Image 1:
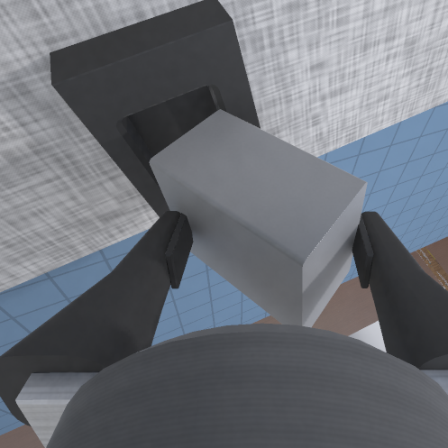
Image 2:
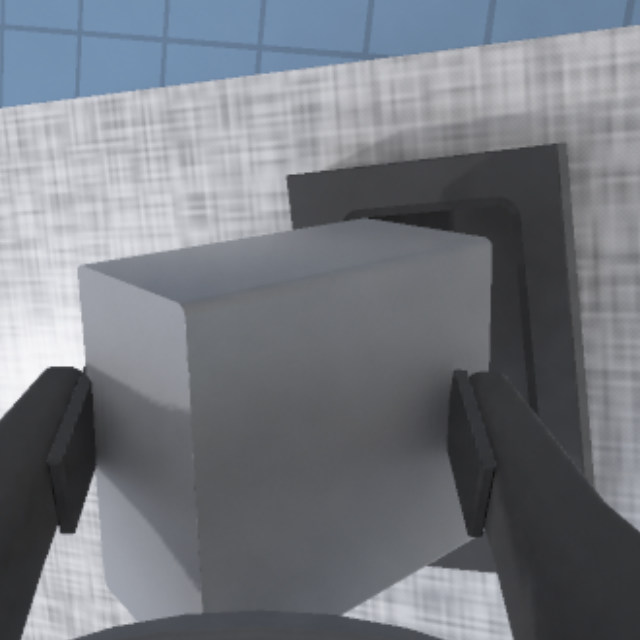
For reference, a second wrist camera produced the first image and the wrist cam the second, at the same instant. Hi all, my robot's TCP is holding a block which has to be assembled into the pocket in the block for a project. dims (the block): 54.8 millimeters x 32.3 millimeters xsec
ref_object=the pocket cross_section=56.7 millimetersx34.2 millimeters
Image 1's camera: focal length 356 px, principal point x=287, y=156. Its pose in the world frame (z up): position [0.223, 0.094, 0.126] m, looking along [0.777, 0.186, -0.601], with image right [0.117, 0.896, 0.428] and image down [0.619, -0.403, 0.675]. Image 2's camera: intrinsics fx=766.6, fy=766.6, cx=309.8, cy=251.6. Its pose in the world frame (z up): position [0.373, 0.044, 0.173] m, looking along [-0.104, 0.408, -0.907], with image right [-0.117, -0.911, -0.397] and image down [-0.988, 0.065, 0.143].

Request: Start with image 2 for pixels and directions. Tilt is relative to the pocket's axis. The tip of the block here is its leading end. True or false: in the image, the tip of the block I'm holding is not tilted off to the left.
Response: True
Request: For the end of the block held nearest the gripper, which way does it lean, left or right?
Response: left
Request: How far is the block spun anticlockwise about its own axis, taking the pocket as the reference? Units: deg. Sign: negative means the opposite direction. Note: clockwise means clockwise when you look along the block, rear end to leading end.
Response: -8
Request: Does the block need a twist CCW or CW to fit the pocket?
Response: It needs an 8° twist CCW.
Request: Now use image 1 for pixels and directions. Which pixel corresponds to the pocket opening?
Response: x=193, y=154
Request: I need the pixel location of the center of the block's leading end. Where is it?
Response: x=203, y=185
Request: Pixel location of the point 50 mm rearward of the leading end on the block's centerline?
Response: x=310, y=254
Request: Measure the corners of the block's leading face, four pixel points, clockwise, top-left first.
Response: x=147, y=160, x=221, y=107, x=240, y=201, x=188, y=251
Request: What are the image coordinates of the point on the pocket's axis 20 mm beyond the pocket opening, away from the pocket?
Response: x=207, y=189
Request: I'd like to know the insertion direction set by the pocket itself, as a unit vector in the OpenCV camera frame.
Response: [-0.43, -0.67, 0.60]
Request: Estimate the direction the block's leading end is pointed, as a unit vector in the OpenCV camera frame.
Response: [-0.80, -0.42, 0.44]
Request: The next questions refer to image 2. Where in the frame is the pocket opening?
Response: x=438, y=347
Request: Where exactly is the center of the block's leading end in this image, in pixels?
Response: x=419, y=369
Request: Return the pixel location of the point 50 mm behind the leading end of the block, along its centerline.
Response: x=189, y=450
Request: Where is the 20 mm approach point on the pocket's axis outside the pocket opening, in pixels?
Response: x=412, y=374
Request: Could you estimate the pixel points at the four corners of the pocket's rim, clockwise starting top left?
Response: x=348, y=219, x=509, y=205, x=534, y=480, x=376, y=472
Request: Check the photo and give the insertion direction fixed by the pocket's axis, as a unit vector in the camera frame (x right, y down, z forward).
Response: [0.40, -0.14, 0.91]
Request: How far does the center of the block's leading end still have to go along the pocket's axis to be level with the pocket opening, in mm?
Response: 17.3 mm
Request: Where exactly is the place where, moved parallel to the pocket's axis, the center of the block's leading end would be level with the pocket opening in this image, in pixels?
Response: x=441, y=346
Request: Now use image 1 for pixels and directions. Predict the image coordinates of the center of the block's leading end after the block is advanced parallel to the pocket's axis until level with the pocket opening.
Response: x=191, y=155
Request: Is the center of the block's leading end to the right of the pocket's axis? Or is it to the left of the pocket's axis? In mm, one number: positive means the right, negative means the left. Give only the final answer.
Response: -0.6
